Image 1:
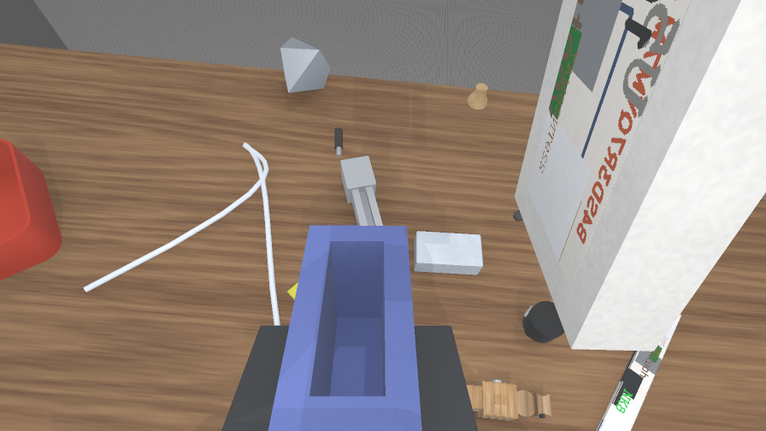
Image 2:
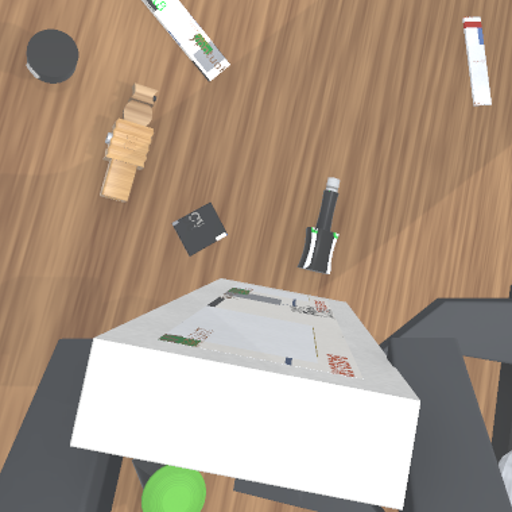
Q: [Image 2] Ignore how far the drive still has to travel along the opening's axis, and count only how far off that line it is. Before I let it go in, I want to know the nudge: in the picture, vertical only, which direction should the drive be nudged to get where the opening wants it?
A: Down
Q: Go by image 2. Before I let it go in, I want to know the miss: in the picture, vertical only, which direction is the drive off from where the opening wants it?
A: Up
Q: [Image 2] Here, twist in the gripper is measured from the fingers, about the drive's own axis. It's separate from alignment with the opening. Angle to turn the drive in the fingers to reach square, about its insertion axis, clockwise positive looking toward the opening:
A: -11°
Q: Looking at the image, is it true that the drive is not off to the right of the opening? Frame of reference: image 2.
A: No
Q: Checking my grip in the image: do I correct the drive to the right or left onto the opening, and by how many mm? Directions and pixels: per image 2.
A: Left, 5.7 mm
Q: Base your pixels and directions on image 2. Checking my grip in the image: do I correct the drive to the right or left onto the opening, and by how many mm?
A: Left, 5.7 mm
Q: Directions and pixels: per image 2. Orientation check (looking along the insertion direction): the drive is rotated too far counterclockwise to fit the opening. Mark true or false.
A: False
